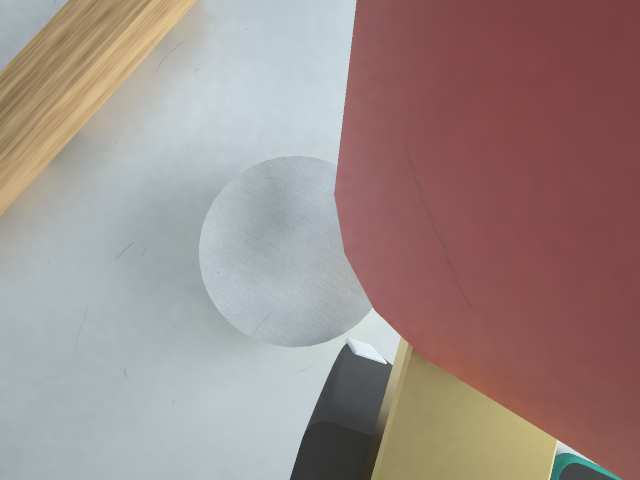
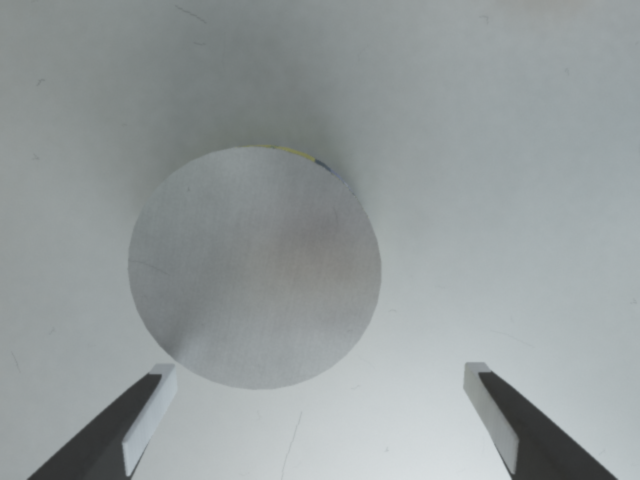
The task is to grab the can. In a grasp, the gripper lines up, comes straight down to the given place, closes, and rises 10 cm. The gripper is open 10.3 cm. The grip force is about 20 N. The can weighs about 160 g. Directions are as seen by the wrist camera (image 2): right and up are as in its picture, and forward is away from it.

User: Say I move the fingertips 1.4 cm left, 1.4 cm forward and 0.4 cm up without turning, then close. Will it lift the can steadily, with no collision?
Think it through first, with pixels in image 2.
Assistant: Open fingertips: [154, 355] and [417, 353]
Their height above the table: 1.8 cm
Way in: clear.
The fingers overlap it by 1.7 cm from their tips.
They only catch its edge, so the first finger pushes it aside.
Answer: No.

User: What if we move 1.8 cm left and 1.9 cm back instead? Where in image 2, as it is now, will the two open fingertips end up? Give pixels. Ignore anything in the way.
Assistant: [100, 395] and [424, 393]

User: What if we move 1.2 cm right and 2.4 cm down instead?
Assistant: [209, 444] and [495, 442]

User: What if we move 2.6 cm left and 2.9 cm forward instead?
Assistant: [137, 356] and [381, 355]

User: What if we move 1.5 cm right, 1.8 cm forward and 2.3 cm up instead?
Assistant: [229, 306] and [486, 305]

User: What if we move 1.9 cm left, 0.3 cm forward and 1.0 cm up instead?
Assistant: [126, 349] and [408, 347]
